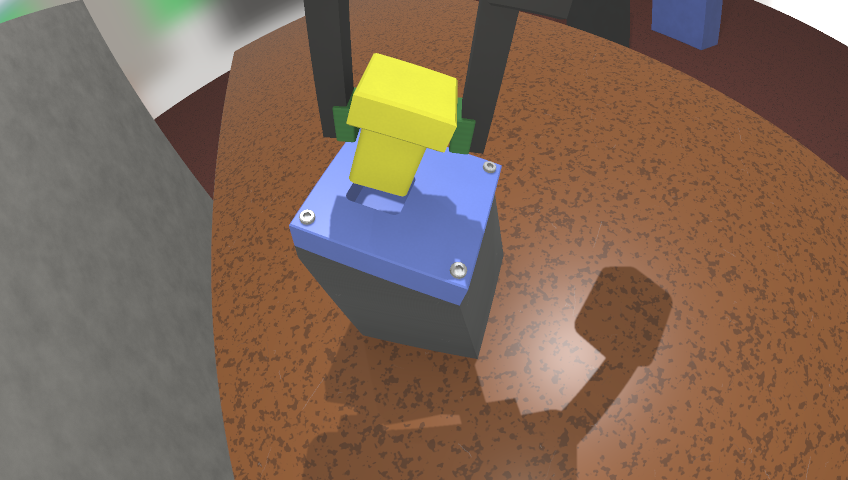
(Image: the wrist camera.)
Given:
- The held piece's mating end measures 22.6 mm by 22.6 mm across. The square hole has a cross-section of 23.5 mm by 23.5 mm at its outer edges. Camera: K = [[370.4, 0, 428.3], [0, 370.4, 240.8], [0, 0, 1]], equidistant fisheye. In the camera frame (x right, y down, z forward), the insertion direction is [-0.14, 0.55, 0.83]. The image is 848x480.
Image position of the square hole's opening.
(381, 186)
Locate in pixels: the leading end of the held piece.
(381, 169)
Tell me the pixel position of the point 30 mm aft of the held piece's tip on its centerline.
(403, 106)
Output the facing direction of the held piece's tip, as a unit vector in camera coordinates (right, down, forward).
[-0.32, 0.58, 0.75]
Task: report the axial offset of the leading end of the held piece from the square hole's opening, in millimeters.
11.0 mm
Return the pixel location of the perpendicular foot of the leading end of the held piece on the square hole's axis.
(382, 168)
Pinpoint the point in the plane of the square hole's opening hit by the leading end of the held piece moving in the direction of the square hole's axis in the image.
(380, 188)
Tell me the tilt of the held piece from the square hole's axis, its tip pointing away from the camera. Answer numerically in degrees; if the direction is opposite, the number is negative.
-4
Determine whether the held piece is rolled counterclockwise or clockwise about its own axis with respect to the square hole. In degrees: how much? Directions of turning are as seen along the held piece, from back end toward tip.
counterclockwise, 12°
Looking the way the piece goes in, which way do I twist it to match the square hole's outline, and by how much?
Clockwise, 12°
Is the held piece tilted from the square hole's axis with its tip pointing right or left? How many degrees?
left, 11°
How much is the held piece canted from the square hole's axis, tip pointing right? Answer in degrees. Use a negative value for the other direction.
-11
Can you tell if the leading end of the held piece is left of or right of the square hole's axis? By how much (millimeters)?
left, 0.3 mm
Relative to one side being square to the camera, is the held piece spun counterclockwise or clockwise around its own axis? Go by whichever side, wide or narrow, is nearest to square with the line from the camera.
counterclockwise
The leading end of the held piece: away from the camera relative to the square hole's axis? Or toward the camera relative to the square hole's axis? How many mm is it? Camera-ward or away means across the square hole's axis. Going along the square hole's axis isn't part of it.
toward, 0.9 mm
